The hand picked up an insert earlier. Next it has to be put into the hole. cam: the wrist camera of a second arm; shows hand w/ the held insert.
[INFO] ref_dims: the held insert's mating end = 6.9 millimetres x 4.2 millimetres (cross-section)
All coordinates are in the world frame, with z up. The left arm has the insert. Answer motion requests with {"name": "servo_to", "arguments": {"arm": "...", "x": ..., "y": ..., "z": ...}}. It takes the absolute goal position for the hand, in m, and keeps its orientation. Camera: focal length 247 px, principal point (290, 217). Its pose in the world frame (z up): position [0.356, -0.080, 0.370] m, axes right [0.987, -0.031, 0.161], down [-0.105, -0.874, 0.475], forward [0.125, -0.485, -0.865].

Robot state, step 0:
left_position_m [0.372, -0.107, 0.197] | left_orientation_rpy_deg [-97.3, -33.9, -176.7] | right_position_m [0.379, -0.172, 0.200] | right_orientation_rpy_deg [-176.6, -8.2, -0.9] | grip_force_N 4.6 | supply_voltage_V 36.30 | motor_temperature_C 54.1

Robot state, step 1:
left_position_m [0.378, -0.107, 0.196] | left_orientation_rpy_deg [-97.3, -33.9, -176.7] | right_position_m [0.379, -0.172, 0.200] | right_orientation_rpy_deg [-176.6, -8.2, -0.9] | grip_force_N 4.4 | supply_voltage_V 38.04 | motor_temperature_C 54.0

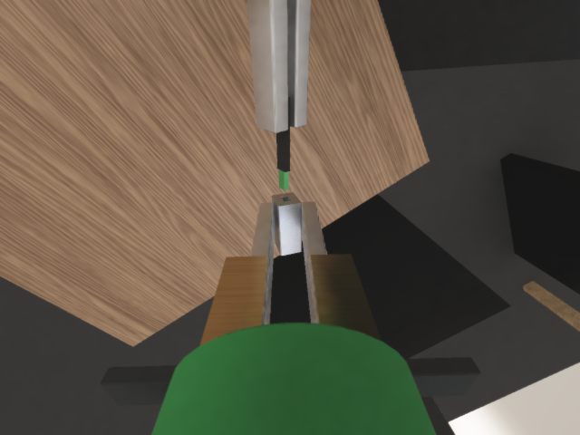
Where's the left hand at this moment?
[0.378, -0.107, 0.196]
